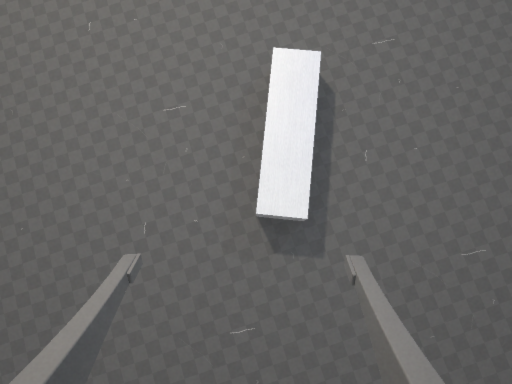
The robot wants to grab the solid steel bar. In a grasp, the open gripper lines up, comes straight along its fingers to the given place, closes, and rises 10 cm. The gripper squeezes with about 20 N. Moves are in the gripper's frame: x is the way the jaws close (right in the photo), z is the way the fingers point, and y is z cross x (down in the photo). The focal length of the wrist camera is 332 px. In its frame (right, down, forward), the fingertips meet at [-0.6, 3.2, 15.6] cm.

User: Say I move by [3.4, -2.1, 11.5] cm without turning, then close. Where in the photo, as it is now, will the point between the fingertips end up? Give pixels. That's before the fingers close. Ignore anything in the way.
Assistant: [295, 141]

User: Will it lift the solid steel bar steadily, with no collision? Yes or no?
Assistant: Yes

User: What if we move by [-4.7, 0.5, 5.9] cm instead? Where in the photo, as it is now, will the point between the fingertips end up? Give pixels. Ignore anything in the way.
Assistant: [174, 207]

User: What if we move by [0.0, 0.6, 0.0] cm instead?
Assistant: [242, 269]

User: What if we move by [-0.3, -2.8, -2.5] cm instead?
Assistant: [228, 239]

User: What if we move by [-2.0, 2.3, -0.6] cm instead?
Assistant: [201, 305]
